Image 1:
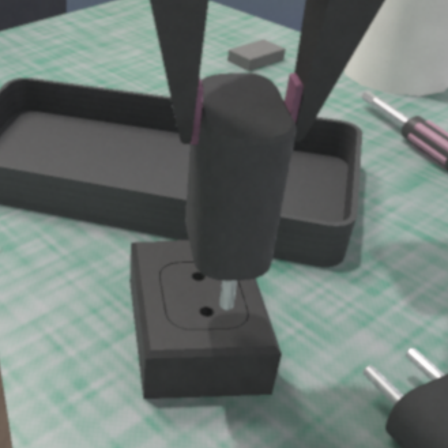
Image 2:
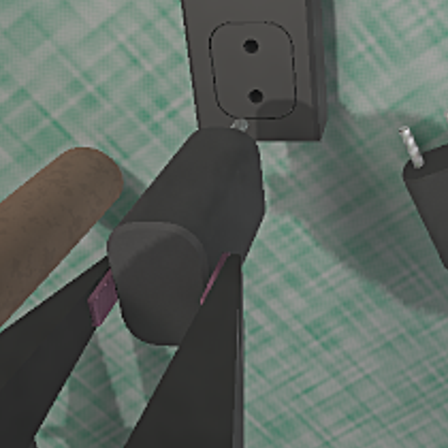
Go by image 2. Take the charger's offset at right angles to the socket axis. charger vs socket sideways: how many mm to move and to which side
1.0 mm, left
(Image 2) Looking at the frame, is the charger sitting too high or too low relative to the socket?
Too low
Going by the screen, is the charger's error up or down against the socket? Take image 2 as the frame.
The error is down on the screen.
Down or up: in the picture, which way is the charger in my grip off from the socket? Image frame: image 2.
down
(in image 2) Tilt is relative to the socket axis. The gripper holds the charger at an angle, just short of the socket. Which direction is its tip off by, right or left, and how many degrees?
Right, 2 degrees
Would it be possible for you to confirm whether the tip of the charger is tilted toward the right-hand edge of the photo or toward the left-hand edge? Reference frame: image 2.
It is tilted toward the right-hand edge.
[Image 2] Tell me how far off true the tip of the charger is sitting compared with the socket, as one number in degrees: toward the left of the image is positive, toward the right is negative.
-2°
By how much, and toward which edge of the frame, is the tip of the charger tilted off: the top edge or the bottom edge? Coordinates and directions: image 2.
3° toward the top edge
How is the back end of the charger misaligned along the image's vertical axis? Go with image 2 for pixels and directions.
Tilted down
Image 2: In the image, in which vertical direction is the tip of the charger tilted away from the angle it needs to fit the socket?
Up
